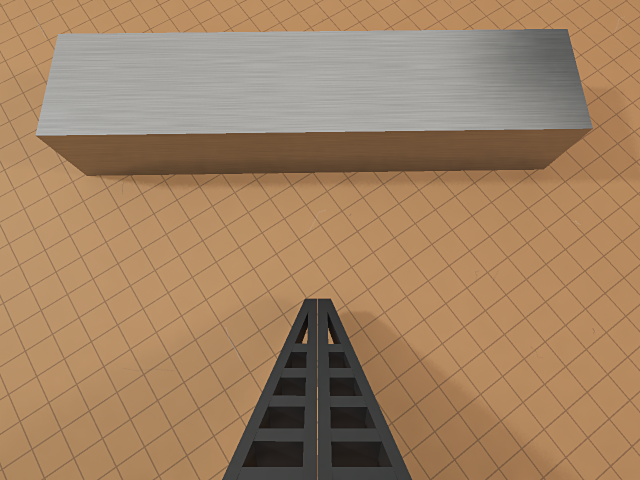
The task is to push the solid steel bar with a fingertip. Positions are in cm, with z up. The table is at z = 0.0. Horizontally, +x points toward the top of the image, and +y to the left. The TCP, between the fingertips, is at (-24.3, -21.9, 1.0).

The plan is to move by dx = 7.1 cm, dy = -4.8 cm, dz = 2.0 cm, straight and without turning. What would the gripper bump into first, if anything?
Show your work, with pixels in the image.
Path of the gripper's tip: (317, 304) to (458, 89)
Height above the table: 1.0 cm to 3.0 cm
After 6.7 cm, a finger hits the solid steel bar at (417, 133).
Answer: The solid steel bar
